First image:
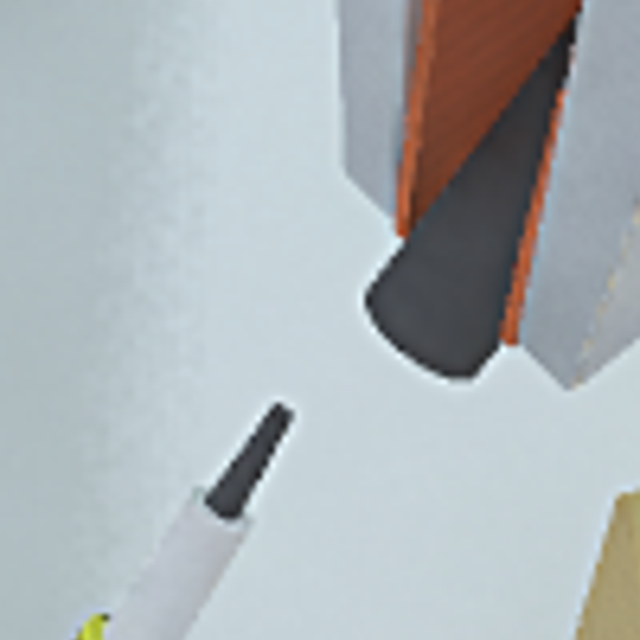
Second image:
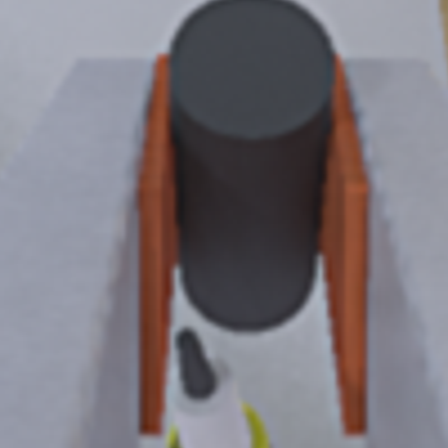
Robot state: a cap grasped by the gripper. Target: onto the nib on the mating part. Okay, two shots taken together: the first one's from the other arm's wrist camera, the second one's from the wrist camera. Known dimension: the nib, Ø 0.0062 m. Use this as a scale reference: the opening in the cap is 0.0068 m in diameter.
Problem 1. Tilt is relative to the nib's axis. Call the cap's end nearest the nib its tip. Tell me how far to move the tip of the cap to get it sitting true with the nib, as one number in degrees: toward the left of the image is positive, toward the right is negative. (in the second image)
-5°
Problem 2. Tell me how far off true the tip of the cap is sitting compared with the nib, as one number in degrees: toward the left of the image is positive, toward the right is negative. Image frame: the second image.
5°
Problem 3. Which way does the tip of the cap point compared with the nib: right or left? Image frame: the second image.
Left
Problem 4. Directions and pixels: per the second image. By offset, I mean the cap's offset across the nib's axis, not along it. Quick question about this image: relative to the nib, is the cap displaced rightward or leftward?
It's displaced rightward.
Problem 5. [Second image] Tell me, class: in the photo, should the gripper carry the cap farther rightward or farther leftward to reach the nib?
It should carry it farther leftward.
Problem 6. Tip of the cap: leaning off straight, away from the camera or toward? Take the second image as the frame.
Away
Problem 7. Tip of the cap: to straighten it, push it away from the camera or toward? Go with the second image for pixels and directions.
Toward
